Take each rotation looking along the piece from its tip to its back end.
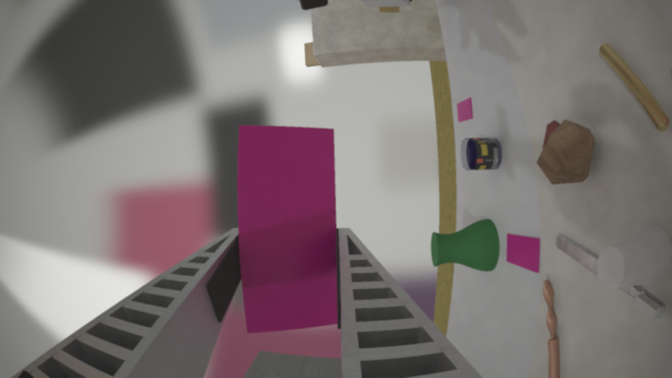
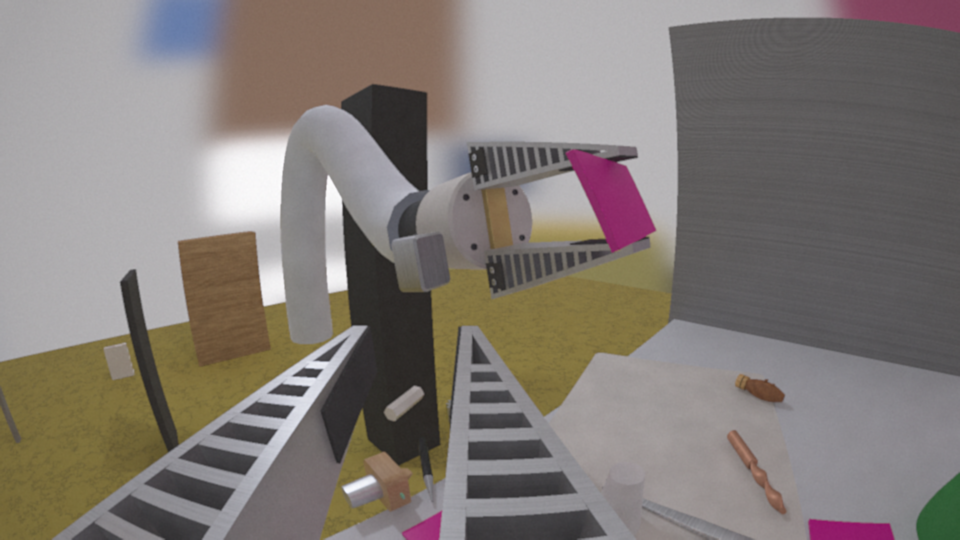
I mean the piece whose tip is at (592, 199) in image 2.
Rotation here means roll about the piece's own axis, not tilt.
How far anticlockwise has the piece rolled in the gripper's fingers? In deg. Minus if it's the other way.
17.9

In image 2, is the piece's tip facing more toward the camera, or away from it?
Toward
